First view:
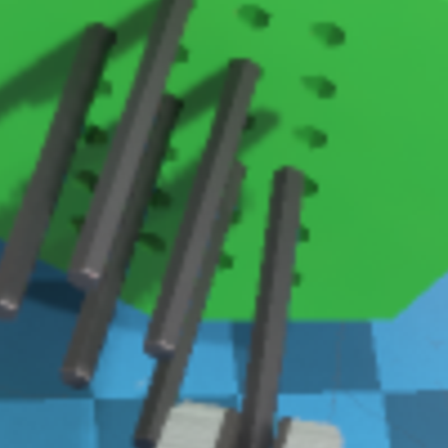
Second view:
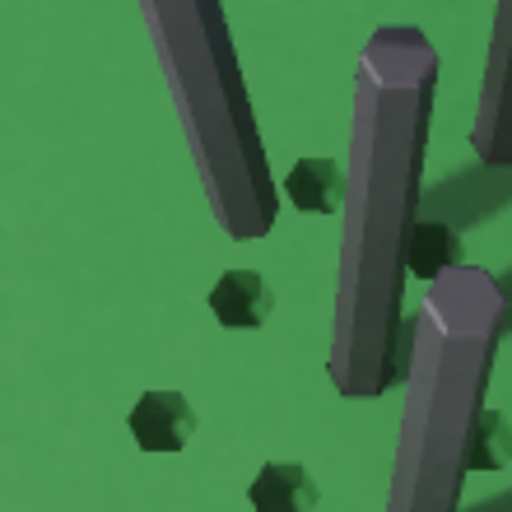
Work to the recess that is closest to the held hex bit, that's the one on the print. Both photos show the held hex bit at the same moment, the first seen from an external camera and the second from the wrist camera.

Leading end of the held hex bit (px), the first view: (289, 175)
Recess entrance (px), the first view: (318, 87)
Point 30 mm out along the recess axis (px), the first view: (268, 262)
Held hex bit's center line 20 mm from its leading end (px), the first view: (274, 293)
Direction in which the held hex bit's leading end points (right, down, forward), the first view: [0.14, -0.67, 0.73]
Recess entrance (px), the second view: (242, 299)
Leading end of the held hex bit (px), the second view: (247, 213)
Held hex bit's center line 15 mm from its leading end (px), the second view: (215, 114)
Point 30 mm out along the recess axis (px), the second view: (243, 112)
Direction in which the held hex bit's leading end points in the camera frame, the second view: [0.12, 0.55, 0.83]
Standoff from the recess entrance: 15.9 mm
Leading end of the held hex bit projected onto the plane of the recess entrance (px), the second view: (246, 305)
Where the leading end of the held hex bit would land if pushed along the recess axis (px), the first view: (314, 85)
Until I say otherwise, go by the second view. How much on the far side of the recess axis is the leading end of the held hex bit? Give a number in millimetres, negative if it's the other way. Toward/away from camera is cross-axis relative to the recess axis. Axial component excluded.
-0.4
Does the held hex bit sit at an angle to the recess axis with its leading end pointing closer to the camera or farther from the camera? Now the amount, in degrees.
0°
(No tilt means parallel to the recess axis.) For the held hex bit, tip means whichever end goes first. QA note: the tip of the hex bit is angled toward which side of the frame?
Right
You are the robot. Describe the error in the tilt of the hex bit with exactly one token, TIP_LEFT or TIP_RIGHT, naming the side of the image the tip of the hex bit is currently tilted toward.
TIP_RIGHT
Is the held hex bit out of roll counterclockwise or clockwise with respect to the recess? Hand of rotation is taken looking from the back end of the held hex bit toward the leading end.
Counterclockwise
